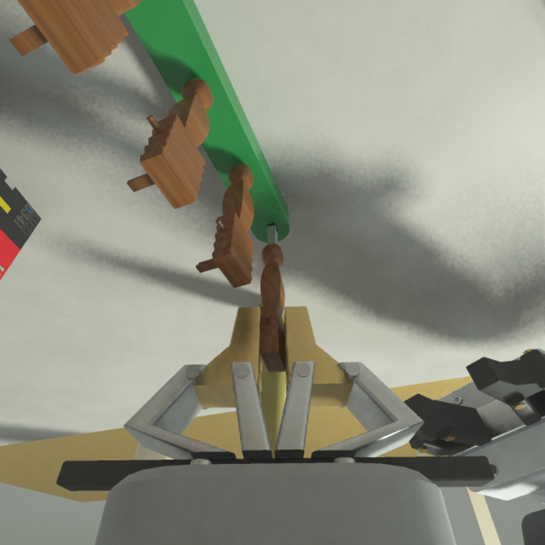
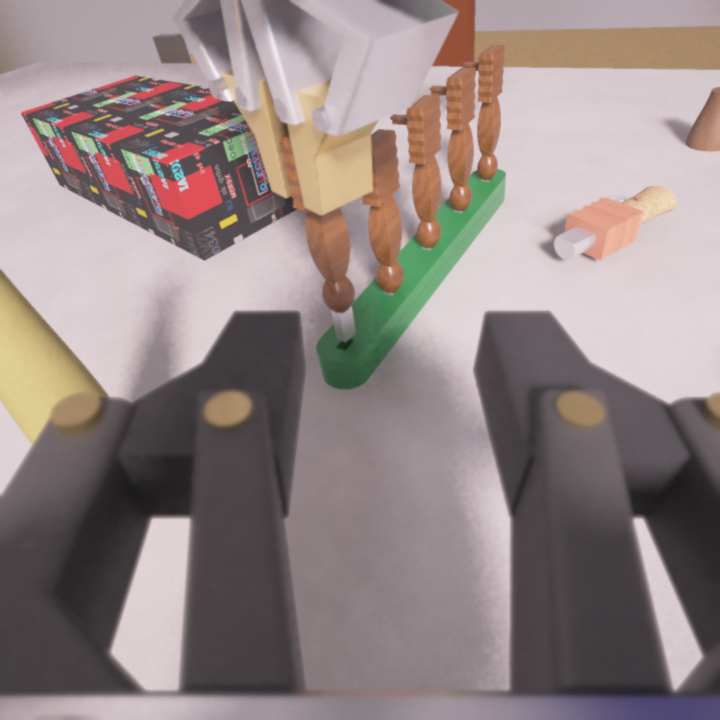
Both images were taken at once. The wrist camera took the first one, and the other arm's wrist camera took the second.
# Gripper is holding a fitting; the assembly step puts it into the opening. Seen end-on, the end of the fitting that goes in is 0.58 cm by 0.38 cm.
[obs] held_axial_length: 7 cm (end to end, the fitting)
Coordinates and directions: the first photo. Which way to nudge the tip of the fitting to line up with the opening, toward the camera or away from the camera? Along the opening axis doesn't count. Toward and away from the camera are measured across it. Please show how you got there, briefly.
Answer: The first photo: leading end at (272, 230), opening at (272, 228)
The second photo: leading end at (346, 336), opening at (345, 343)
Let g be the gap along the axis, d the offset away from the first photo's camera, and s the offset to the right in the first photo
s ≈ -0.1 mm
In the first photo it looks 0.9 mm out along the axis: 0.65 g + 0.76 d = 0.9
In the second photo it looks 2.5 mm out along the axis: 0.77 g - 0.32 d - 0.55 s = 2.5
Solving: g = 2.7 mm, d = -1.1 mm
Answer: Away
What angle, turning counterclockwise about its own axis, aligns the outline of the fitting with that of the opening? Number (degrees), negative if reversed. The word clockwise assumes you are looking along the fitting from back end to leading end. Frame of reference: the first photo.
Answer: 10
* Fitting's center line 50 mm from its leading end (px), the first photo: (273, 316)
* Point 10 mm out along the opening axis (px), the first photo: (272, 242)
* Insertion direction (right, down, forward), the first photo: [-0.01, -0.74, 0.67]
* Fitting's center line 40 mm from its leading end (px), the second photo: (327, 232)
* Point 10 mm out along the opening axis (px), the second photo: (340, 321)
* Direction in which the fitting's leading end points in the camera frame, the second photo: [0.13, 0.73, 0.67]
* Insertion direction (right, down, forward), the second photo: [0.13, 0.73, 0.67]
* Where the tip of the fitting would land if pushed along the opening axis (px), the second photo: (347, 342)
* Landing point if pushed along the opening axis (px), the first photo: (272, 226)
